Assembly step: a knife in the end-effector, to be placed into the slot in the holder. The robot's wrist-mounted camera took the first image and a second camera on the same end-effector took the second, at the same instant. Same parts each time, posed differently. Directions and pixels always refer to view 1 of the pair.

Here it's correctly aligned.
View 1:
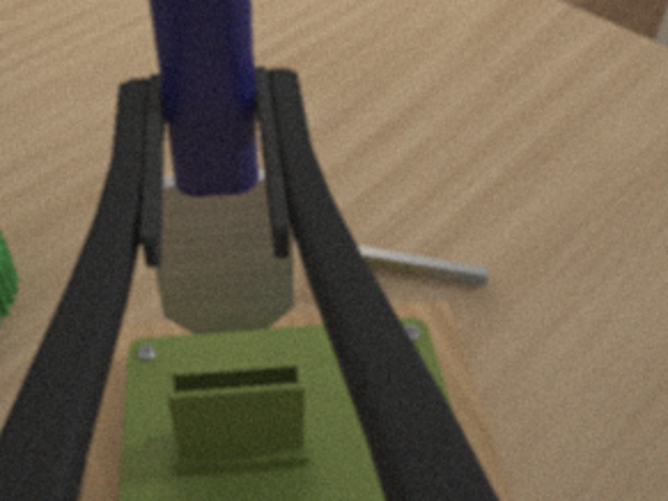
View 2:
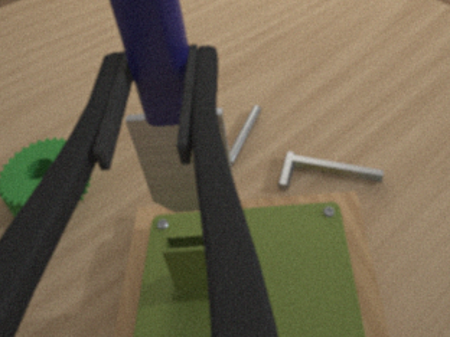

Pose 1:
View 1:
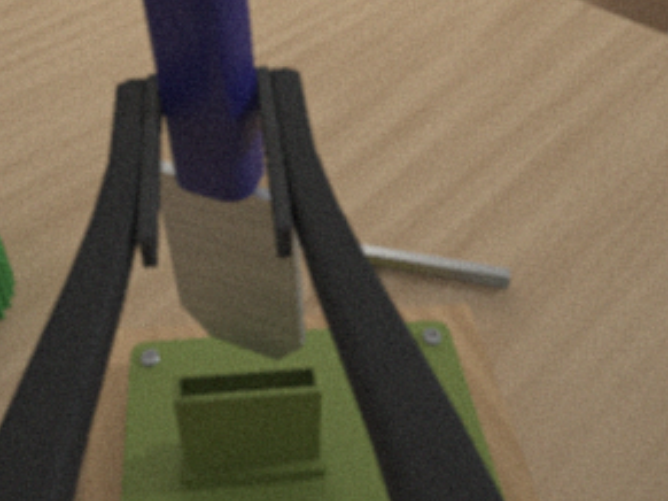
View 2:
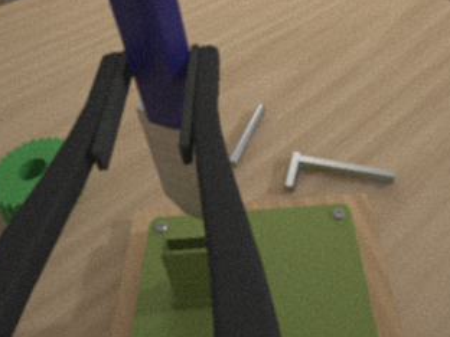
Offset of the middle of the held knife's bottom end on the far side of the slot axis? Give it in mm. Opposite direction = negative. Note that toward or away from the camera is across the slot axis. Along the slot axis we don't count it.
2.7
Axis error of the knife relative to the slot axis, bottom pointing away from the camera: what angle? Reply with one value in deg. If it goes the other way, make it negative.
-2
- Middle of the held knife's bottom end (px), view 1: (244, 345)
